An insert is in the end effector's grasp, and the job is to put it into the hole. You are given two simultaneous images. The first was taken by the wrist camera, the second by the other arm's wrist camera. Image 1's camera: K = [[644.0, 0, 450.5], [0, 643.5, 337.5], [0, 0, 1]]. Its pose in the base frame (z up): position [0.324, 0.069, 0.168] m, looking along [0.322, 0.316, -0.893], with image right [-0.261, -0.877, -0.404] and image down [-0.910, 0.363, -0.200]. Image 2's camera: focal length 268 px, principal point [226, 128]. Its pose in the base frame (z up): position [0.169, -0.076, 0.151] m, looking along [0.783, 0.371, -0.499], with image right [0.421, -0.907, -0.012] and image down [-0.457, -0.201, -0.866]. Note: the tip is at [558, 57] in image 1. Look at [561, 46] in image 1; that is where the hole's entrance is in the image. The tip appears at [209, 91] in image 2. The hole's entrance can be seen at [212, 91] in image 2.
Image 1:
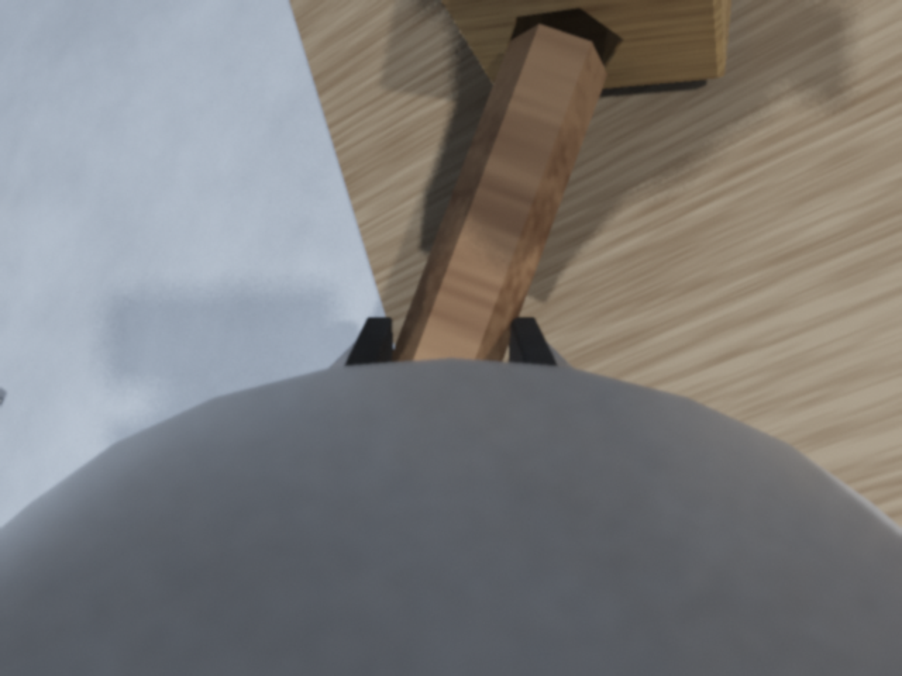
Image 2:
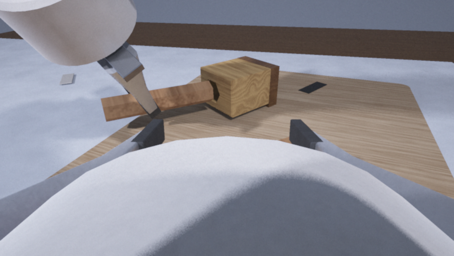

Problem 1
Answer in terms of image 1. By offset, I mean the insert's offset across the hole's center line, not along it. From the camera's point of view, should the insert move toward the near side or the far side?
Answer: Toward the far side.
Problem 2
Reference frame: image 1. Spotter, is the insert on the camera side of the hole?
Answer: Yes
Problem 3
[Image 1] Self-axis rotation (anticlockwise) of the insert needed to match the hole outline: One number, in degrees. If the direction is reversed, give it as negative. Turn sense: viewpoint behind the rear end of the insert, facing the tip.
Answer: 24
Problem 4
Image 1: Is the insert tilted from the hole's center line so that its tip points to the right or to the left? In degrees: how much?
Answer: right, 12 degrees
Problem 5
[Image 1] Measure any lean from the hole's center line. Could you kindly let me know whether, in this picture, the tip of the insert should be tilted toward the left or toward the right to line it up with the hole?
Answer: The tip should be tilted toward the left.
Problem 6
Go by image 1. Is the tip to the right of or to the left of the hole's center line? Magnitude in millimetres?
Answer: left, 0.4 mm
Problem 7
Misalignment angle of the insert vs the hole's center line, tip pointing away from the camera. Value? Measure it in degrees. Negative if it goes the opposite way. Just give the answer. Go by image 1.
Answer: -3
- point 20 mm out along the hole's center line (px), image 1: [551, 120]
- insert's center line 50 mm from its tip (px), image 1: [489, 243]
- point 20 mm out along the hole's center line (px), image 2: [198, 95]
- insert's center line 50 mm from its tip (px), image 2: [168, 98]
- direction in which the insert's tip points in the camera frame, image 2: [0.89, -0.22, 0.39]
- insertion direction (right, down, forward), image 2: [0.78, -0.32, 0.54]
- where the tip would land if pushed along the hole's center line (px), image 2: [212, 90]
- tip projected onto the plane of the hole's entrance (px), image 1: [560, 44]
